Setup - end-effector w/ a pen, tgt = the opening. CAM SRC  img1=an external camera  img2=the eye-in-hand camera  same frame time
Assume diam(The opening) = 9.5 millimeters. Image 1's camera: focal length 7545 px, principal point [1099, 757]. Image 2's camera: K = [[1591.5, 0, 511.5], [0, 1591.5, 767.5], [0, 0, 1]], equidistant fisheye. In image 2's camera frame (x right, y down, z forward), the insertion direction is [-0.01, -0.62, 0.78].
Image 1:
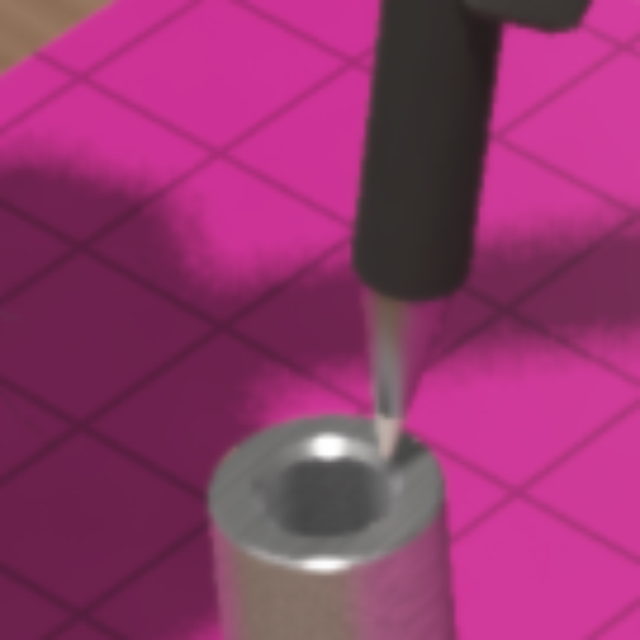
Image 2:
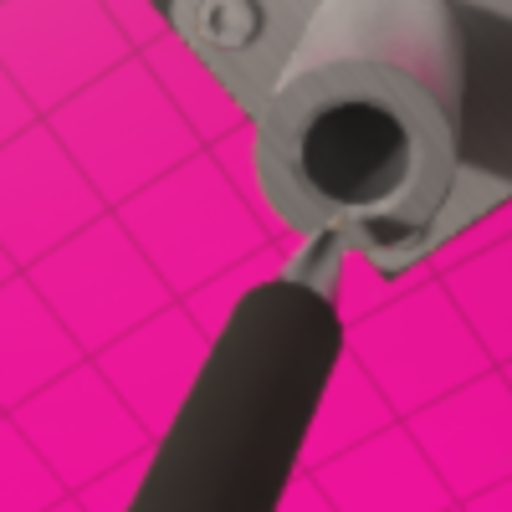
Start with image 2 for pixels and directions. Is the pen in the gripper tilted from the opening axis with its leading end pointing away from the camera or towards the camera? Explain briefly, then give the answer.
If it were straight, the pen would be seen about 19° from end-on
It's seen about 28° from end-on
Its back end leans 28 - 19 = 9° away from the camera, so its leading end points towards the camera
=> towards
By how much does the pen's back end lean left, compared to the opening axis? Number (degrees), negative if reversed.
6
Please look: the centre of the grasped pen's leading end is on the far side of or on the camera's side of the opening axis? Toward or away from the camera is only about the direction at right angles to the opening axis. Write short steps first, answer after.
Image 2: leading end at [342, 216], opening at [355, 157]
Image 1: leading end at [386, 453], opening at [326, 487]
Let g be the gap along the axis, d the offset away from image 2's camera, and s the offset to the right in image 2
s ≈ 0.2 mm
In image 2 it looks 5.2 mm out along the axis: 0.29 g + 0.96 d = 5.2
In image 1 it looks 2.1 mm out along the axis: 0.76 g - 0.04 d + 0.65 s = 2.1
Solving: g = 2.8 mm, d = 4.6 mm
=> far side
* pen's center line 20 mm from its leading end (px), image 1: [410, 264]
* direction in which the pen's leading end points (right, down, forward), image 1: [-0.16, 0.66, 0.73]
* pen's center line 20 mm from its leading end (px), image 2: [288, 328]
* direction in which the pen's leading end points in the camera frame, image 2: [0.12, -0.70, 0.70]
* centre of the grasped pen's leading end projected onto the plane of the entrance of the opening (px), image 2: [345, 206]
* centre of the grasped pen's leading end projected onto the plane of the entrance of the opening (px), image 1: [388, 482]
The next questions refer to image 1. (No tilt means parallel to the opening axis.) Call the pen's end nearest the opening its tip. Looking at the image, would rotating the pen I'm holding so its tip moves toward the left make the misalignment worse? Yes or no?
Yes
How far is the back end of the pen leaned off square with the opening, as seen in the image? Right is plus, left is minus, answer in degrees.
8°
